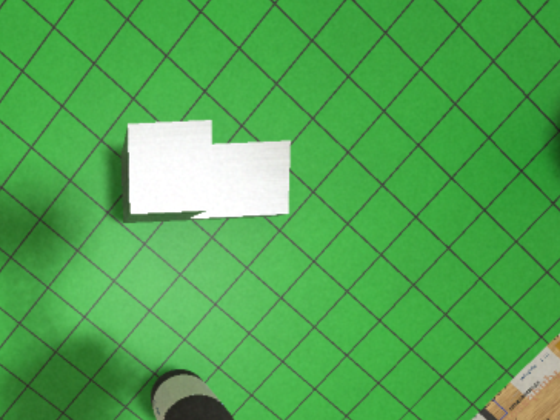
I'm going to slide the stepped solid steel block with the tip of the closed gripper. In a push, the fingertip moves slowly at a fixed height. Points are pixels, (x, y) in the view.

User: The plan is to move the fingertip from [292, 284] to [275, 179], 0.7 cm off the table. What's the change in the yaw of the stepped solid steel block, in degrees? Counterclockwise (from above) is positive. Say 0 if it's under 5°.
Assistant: 21

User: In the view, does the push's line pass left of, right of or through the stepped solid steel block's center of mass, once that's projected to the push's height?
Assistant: Right of it

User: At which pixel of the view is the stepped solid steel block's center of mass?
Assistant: [183, 180]

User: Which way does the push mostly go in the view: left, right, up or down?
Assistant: up
